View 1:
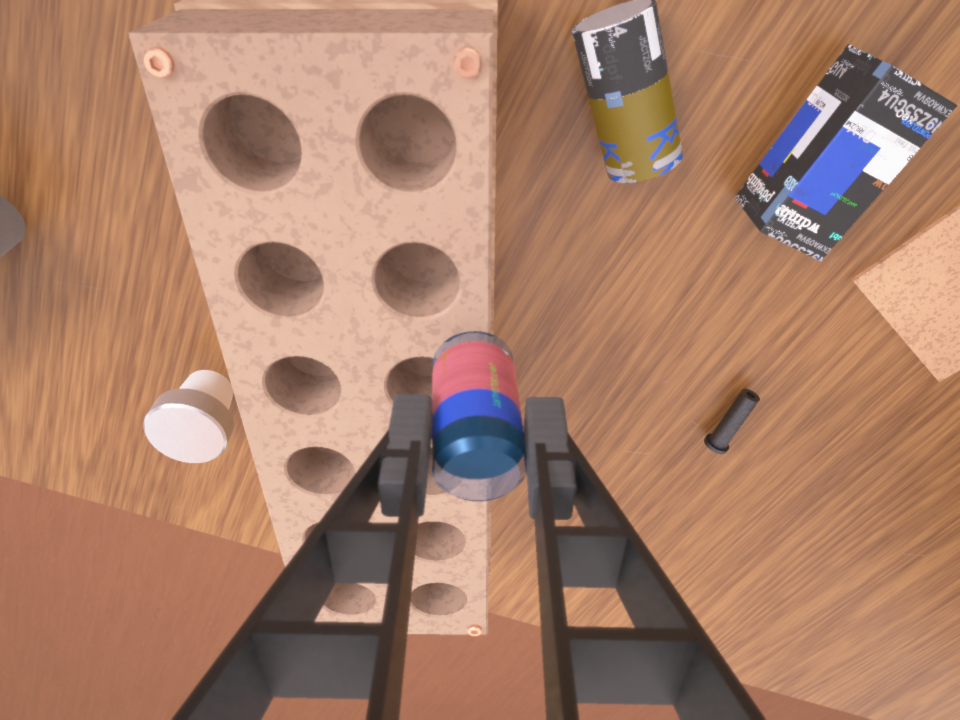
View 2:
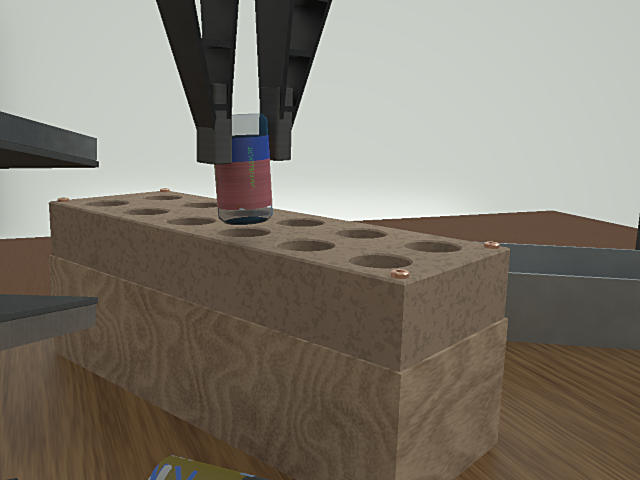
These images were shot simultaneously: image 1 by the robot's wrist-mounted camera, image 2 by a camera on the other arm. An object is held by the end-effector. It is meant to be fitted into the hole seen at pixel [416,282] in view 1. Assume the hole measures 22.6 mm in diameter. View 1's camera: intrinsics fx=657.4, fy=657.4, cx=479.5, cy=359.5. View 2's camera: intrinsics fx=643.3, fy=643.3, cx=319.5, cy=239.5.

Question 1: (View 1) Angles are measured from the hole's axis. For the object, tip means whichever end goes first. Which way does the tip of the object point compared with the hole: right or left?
Left

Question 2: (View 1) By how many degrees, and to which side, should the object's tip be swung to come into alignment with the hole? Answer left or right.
3.6 degrees, right

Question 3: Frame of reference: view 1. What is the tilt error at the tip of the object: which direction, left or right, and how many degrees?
Left, 3.6°

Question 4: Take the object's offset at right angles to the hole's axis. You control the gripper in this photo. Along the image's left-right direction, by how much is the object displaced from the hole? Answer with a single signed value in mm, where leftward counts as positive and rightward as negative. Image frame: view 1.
-16.8 mm

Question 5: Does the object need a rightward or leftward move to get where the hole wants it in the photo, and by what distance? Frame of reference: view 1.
Leftward, 16.8 mm

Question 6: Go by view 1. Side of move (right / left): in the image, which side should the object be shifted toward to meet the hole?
Left

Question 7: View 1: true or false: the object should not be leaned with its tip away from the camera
false

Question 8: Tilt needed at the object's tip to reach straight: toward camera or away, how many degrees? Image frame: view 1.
Away, 2.1°

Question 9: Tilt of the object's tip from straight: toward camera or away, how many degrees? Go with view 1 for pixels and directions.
Toward, 2.1°

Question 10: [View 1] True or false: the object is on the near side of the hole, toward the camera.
False

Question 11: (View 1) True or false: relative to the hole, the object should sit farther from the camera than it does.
False
